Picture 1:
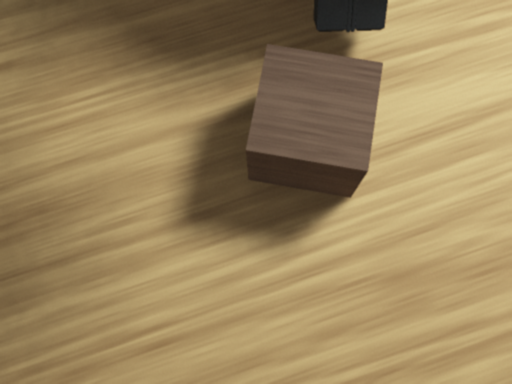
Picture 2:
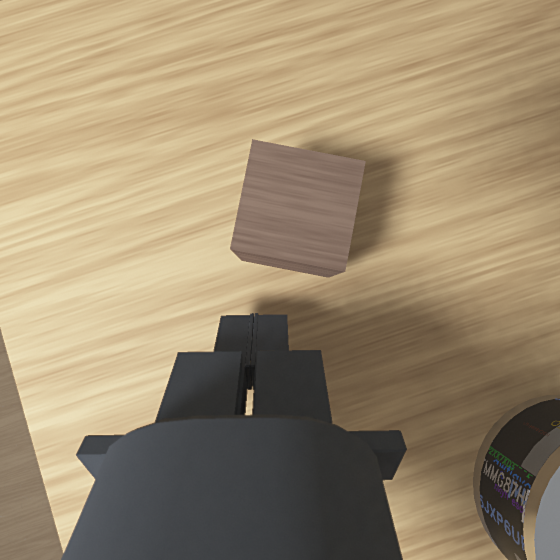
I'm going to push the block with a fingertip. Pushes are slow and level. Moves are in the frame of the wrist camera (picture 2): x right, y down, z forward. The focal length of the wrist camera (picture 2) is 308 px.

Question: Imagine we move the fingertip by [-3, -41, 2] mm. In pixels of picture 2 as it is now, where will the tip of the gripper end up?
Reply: [247, 231]

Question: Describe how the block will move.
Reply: It slides, and turns clockwise by about 20° (seen from above).

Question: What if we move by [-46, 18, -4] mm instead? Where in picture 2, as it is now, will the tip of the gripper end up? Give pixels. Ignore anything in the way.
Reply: [145, 367]

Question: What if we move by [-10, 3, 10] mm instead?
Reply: [236, 328]

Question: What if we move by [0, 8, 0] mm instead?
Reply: [255, 342]
